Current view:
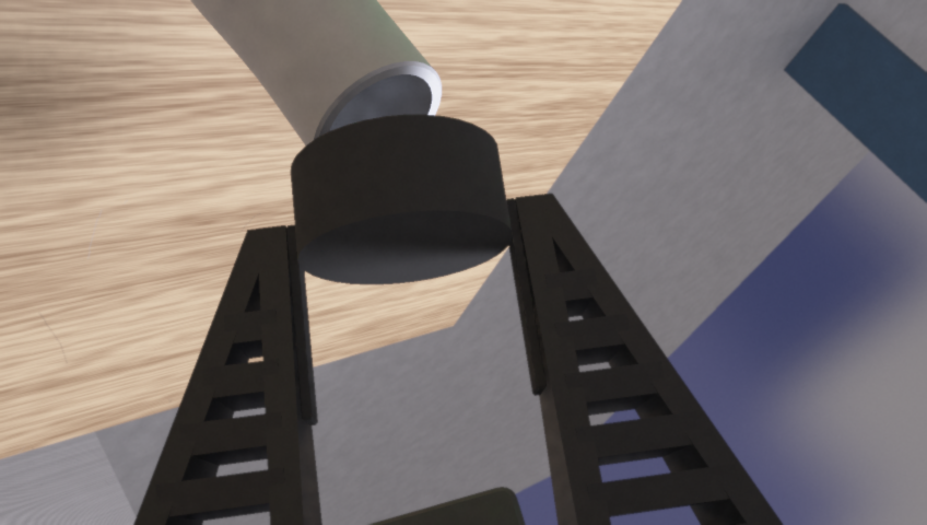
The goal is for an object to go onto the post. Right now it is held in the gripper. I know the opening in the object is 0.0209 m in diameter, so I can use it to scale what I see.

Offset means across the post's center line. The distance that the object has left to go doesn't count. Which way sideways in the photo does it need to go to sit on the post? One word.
right
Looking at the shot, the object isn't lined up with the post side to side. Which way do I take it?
Right
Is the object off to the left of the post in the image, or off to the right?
It's off to the left.
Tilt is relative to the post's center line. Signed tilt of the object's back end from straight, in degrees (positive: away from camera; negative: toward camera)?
+3°
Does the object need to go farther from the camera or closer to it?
Farther from the camera, by 3.7 mm.
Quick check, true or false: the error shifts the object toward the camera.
True
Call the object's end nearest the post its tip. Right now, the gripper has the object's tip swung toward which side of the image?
Right
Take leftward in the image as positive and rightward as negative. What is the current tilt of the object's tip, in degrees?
-27°
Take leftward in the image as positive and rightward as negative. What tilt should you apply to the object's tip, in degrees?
27°
